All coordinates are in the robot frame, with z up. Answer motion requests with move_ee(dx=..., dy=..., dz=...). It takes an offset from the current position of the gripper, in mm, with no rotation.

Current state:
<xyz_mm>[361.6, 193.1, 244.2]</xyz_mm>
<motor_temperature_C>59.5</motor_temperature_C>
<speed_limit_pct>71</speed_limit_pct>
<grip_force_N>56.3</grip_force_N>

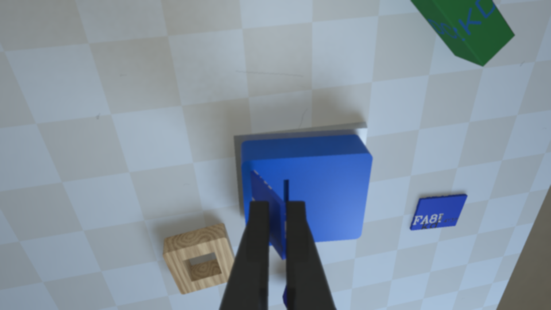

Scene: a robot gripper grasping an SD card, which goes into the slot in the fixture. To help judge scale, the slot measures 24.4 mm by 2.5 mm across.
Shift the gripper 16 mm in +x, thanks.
move_ee(dx=16.0, dy=0.0, dz=0.0)
